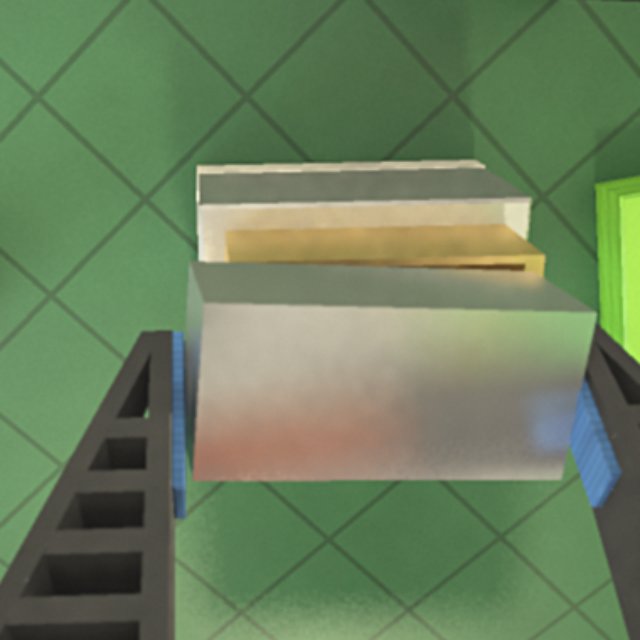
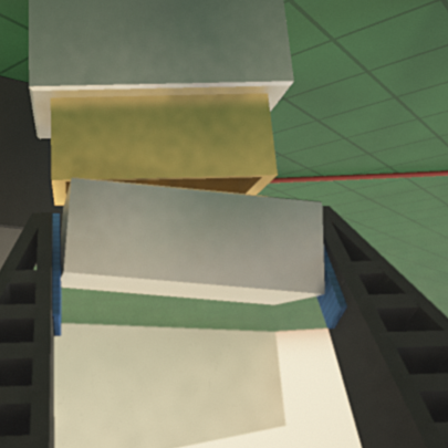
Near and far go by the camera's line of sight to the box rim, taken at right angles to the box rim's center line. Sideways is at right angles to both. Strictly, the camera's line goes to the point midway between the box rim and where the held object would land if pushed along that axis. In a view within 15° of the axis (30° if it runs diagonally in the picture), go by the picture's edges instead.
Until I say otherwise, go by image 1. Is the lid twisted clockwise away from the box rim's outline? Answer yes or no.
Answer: Yes

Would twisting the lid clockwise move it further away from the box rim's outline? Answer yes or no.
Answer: Yes

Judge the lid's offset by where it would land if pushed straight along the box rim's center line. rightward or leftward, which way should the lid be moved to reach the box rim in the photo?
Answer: rightward

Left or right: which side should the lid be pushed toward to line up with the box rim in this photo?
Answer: right

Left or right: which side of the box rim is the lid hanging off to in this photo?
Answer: left

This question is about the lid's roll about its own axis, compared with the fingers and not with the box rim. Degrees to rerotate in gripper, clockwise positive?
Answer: -5°

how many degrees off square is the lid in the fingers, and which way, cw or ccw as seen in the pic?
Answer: 5° cw

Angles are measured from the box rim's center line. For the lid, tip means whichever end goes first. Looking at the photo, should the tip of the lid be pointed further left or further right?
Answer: It should be pointed further right.
